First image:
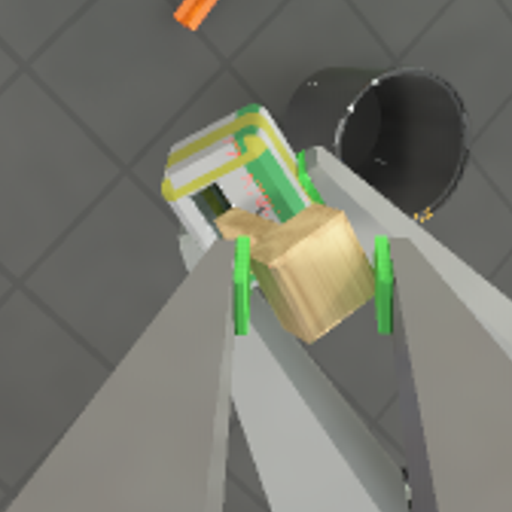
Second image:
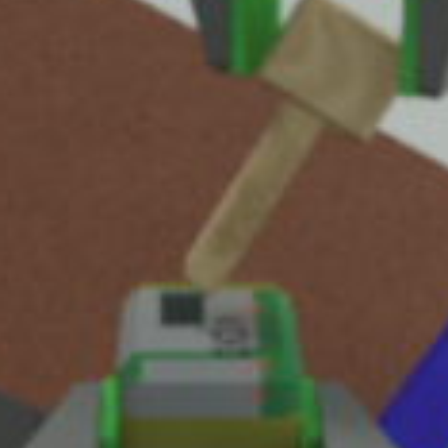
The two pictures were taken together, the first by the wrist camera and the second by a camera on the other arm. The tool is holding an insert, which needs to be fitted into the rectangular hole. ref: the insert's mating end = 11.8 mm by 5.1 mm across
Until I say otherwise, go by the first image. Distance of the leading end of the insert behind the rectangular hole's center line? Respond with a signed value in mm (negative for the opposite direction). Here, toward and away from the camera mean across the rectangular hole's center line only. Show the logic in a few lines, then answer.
The first image: leading end at (236, 236), rectangular hole at (219, 214)
The second image: leading end at (199, 277), rectangular hole at (182, 307)
Let g be the gap along the axis, d the offset away from the first image's camera, and s the offset to the right in the first image
s ≈ 4.2 mm
In the first image it looks 4.0 mm out along the axis: 0.48 g + 0.88 d - 0.02 s = 4.0
In the second image it looks 4.1 mm out along the axis: 0.93 g - 0.3 d - 0.23 s = 4.1
Solving: g = 5.9 mm, d = 1.4 mm
Final answer: 1.4

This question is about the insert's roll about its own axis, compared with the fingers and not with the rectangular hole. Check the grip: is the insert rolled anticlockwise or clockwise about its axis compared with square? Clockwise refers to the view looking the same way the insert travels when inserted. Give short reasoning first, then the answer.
Across its leading end, its midline runs from (228, 242) to (244, 231)
Square in the fingers, that would run from (227, 237) to (246, 236)
So it's rolled about 29° anticlockwise
Final answer: anticlockwise

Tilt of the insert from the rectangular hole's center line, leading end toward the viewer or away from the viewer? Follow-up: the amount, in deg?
away, 22°

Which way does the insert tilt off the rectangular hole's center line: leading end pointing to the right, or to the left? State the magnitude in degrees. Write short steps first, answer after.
Leading end at (236, 236)
30 mm back along its center line: (300, 265)
If it were straight, that would be at (228, 320)
The difference has a component of 65.0 px to the right
At about 5.55 px/mm, that's 65.0 / 5.55 = 11.7 mm
Its rear end leans asin(11.7 / 30) = 23° that way, so its leading end points to the left
Final answer: left, 23°

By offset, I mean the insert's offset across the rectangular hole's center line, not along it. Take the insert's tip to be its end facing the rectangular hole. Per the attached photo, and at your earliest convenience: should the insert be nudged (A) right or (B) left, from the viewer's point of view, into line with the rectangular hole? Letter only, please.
B

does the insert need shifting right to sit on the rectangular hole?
no
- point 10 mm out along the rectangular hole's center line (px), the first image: (215, 238)
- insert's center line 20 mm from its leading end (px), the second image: (276, 156)
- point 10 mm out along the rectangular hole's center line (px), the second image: (181, 240)
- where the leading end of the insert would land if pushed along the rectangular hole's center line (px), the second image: (199, 317)
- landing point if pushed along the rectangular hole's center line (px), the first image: (238, 222)

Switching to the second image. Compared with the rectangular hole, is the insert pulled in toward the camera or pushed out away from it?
Pulled in
